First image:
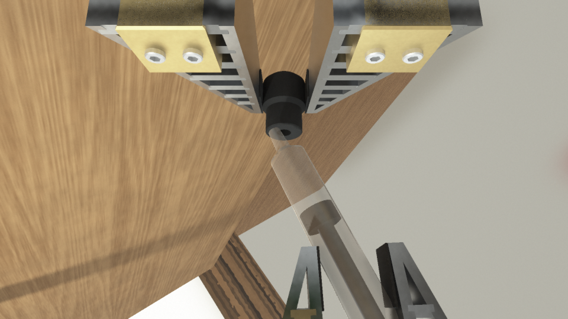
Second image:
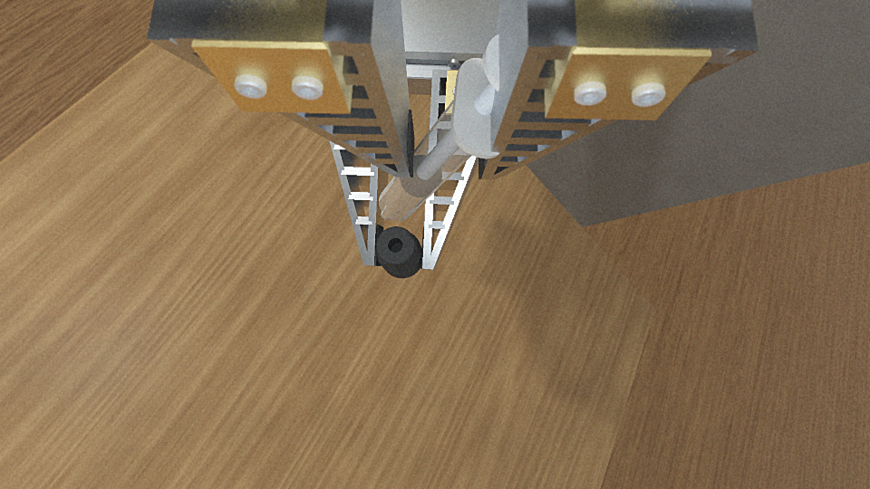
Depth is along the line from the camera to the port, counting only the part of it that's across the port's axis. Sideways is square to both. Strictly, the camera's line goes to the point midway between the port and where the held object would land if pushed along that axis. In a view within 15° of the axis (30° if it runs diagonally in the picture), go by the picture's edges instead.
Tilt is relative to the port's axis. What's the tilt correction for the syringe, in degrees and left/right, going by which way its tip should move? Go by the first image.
25° right
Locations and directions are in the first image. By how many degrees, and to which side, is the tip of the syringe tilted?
25° to the left
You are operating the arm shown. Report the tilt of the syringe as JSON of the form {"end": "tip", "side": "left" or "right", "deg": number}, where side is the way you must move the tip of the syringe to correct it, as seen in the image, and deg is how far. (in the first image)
{"end": "tip", "side": "right", "deg": 25}
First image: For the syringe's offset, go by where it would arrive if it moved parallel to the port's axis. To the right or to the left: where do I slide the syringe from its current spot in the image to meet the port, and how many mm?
To the right, 3.7 mm
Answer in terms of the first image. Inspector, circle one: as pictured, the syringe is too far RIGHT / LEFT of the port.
Left
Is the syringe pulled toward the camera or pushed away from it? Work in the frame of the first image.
pulled
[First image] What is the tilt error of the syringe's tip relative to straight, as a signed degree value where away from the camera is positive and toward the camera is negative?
+7°
